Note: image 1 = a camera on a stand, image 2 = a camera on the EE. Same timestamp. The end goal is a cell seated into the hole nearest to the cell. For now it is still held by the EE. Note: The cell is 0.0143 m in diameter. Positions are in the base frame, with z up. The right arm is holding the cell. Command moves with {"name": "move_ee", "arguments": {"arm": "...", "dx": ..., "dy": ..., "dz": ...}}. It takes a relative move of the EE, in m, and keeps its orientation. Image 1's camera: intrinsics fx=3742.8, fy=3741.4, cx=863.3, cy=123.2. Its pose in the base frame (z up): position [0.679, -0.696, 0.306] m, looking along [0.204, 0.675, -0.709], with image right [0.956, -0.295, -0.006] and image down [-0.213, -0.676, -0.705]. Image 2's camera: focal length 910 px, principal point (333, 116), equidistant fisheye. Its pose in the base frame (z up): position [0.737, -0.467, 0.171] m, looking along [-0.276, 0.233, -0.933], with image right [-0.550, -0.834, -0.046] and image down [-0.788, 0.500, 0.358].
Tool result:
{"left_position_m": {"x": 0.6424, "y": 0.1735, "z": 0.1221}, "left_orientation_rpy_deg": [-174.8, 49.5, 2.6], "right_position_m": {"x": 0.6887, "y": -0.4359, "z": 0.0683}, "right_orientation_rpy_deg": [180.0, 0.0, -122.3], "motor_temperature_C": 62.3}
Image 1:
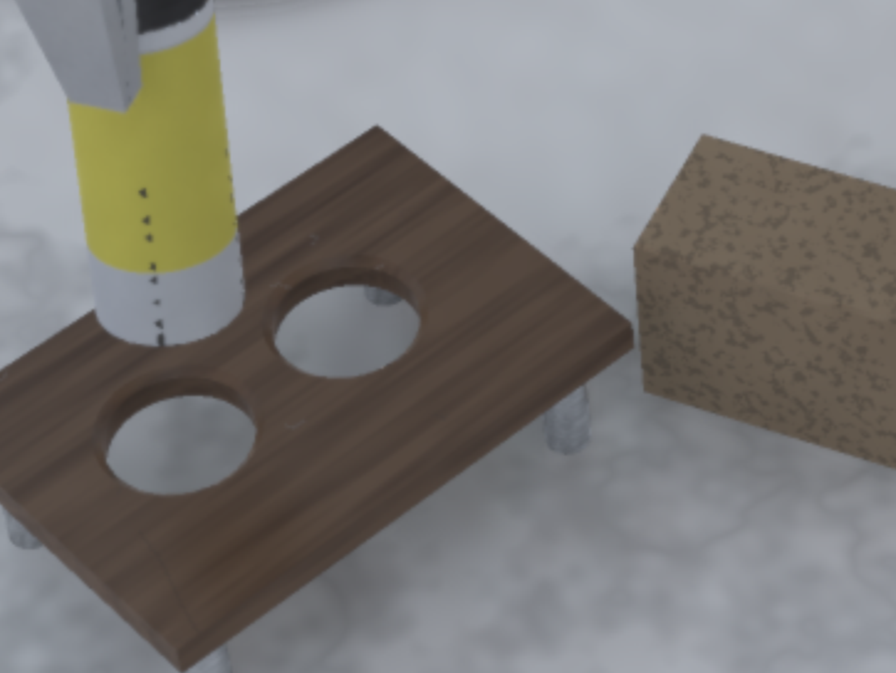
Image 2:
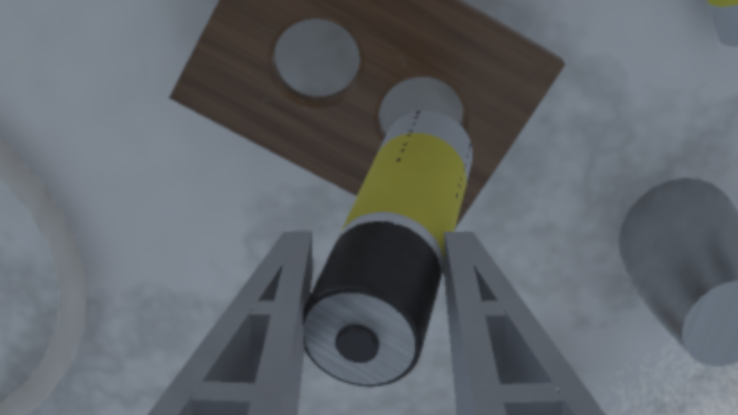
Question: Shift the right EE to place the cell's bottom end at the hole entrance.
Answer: {"name": "move_ee", "arguments": {"arm": "right", "dx": -0.0017, "dy": 0.0013, "dz": -0.0194}}
